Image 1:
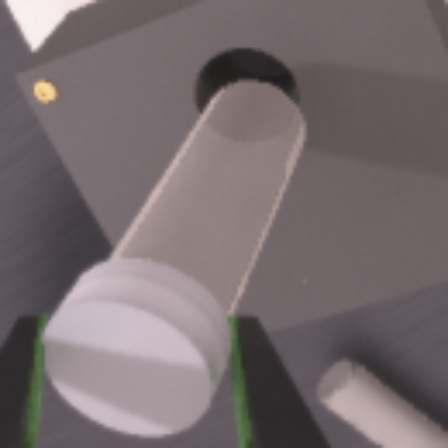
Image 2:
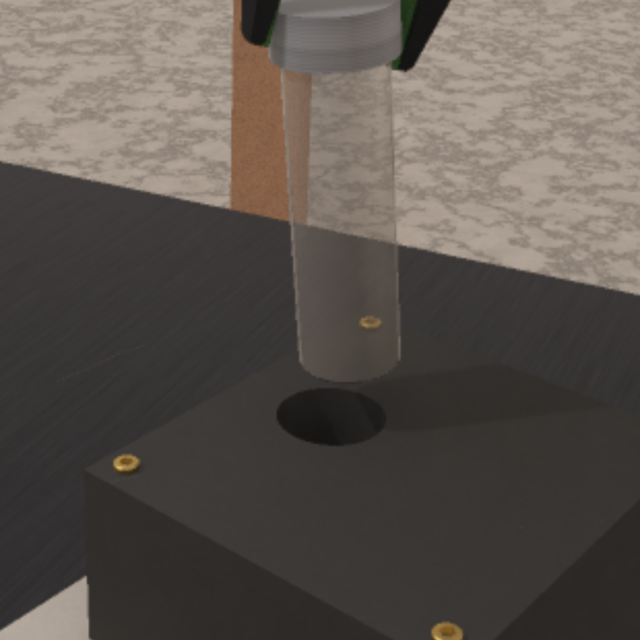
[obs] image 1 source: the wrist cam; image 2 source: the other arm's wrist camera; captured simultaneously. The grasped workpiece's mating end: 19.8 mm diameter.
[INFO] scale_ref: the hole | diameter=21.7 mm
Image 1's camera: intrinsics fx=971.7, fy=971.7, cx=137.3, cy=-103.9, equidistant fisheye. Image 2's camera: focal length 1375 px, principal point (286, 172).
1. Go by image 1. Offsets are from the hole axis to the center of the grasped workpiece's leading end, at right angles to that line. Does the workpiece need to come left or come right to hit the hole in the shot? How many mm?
Left, 3 mm
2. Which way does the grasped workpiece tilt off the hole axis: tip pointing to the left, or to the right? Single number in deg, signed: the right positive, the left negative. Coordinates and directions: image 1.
+5.3
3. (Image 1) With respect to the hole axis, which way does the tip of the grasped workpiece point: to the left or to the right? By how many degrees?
5.3° right
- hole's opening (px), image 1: (246, 96)
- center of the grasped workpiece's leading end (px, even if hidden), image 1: (255, 124)
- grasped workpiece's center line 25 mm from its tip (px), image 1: (222, 191)
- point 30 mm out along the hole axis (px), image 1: (221, 171)
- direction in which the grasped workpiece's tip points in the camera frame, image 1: [0.34, -0.25, 0.91]
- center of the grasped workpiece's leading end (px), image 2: (350, 359)
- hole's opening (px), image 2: (331, 415)
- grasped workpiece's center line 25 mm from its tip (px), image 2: (344, 244)
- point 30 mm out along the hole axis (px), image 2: (337, 278)
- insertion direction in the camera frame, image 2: [-0.03, 0.93, 0.36]
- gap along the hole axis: 1.2 cm
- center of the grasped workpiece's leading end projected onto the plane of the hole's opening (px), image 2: (347, 412)
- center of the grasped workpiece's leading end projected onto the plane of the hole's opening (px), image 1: (263, 97)
